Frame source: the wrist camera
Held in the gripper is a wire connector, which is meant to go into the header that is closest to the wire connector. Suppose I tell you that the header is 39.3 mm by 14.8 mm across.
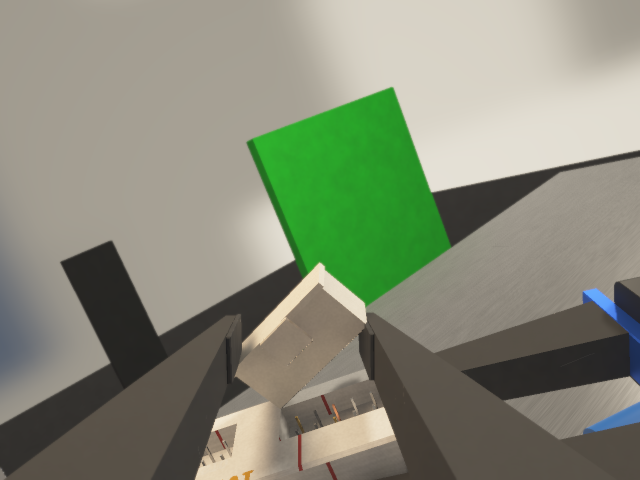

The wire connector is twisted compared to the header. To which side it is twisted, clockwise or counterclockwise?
Clockwise
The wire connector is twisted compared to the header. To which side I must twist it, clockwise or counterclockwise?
Counterclockwise
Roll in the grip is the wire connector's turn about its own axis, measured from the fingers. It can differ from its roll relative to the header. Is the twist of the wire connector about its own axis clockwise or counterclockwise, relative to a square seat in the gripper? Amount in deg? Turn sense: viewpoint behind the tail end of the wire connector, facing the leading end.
clockwise, 5 degrees
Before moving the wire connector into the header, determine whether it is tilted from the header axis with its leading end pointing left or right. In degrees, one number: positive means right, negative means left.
27
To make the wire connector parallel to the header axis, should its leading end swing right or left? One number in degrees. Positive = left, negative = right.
27
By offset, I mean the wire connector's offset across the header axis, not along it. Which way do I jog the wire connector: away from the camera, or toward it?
toward
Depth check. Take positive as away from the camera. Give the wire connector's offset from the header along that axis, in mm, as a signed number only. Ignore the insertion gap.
+11
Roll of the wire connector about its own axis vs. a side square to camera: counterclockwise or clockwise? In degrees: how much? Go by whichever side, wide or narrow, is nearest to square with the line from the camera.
clockwise, 25 degrees
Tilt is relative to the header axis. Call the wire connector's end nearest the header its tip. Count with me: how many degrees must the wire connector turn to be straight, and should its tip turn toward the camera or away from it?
8 degrees, away from the camera.
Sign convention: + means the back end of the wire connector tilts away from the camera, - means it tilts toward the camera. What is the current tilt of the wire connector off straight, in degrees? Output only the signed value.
+8
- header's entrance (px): (341, 404)
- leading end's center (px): (323, 356)
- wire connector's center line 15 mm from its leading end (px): (286, 327)
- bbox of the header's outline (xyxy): [278, 368, 409, 441]
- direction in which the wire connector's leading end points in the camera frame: [0.75, 0.63, 0.20]
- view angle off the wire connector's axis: 70 degrees
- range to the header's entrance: 16.6 cm
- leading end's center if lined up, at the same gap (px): (329, 375)
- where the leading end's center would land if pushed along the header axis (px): (334, 382)
